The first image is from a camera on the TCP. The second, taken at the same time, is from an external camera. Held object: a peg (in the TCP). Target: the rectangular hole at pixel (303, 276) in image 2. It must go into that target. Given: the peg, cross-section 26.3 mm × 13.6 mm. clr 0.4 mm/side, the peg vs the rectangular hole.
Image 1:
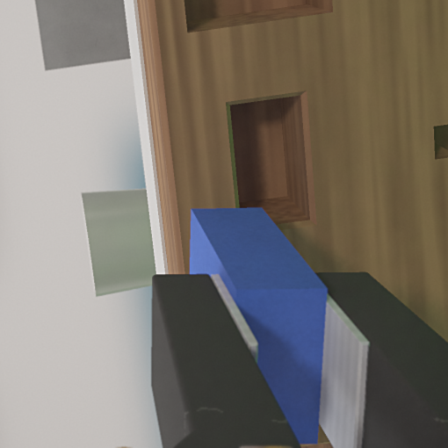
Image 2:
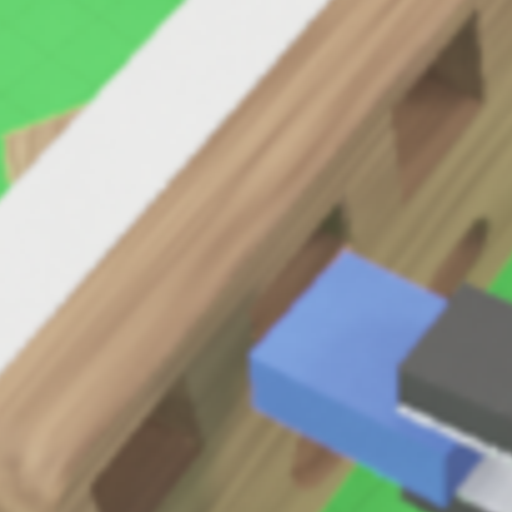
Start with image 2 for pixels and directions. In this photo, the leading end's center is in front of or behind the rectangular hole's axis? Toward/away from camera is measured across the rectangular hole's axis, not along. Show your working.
Image 2: leading end at (300, 329), rectangular hole at (303, 276)
Image 1: leading end at (224, 271), rectangular hole at (271, 164)
Let g be the gap along the axis, d the offset away from image 2's camera, and s the offset downward in image 2
s ≈ 8.2 mm
In image 2 it looks 3.5 mm out along the axis: 0.91 g + 0.4 d = 3.5
In image 1 it looks -21.2 mm across the axis (right is positive): 0.98 d - 0.18 s = -21.2
Solving: g = 12.7 mm, d = -20.1 mm
Final answer: in front
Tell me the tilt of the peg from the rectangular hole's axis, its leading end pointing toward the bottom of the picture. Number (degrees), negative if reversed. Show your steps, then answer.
Leading end at (300, 329)
10 mm back along its center line: (350, 354)
If it were straight, that would be at (350, 354)
The difference has a component of 0.0 px toward the top of the picture
At about 6.16 px/mm, that's 0.0 / 6.16 = 0.0 mm
Its rear end leans asin(0.0 / 10) = 0° that way
Final answer: 0
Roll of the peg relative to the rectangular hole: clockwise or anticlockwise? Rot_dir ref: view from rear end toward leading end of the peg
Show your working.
Across its leading end, its midline runs from (252, 382) to (346, 278)
Matched to the rectangular hole, that would run from (253, 388) to (345, 272)
So it's rolled about 7° clockwise
Final answer: clockwise
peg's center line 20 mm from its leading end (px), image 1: (250, 318)
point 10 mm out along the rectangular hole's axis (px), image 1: (286, 179)
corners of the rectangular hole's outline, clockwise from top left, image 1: (230, 106), (302, 96), (311, 221), (242, 230)
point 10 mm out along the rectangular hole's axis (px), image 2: (350, 299)
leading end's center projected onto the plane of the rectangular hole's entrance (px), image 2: (237, 297)
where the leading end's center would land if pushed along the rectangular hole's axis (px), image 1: (210, 247)
